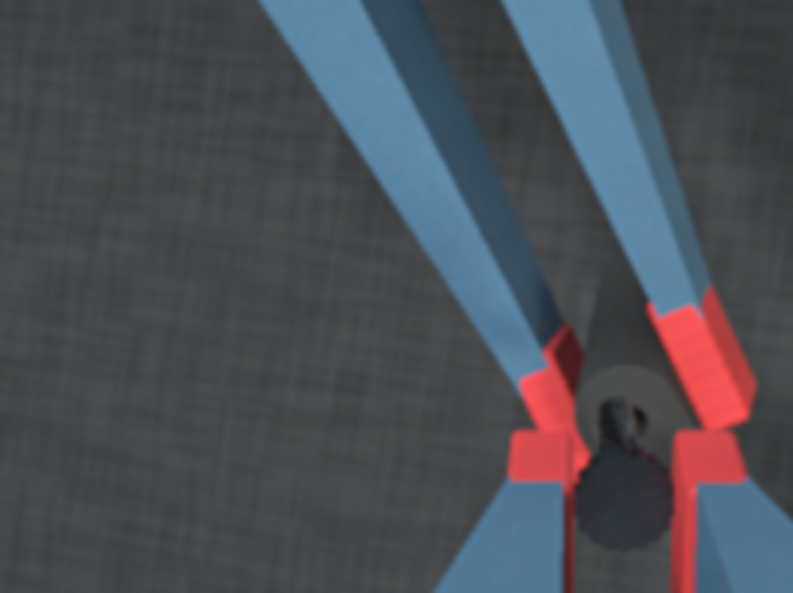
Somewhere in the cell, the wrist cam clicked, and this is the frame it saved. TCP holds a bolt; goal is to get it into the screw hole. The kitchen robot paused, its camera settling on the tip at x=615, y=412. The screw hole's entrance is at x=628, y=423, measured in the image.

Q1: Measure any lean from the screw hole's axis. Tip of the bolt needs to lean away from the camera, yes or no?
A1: No

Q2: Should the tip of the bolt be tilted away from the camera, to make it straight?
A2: No

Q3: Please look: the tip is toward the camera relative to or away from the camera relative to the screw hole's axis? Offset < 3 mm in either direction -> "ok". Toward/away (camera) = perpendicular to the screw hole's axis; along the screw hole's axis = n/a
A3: Toward

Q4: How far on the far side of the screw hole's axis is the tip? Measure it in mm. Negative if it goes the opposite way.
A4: -4.6

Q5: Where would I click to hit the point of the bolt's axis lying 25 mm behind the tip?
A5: x=622, y=487

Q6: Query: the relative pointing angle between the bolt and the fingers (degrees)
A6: 0°

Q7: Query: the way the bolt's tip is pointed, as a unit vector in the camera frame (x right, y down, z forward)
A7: [0.01, -0.32, 0.95]

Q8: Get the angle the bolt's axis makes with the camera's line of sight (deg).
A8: 16°

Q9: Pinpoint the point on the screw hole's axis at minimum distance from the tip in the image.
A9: x=624, y=453

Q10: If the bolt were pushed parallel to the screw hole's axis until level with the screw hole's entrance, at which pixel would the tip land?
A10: x=620, y=384

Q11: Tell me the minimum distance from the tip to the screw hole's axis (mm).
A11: 4.9 mm
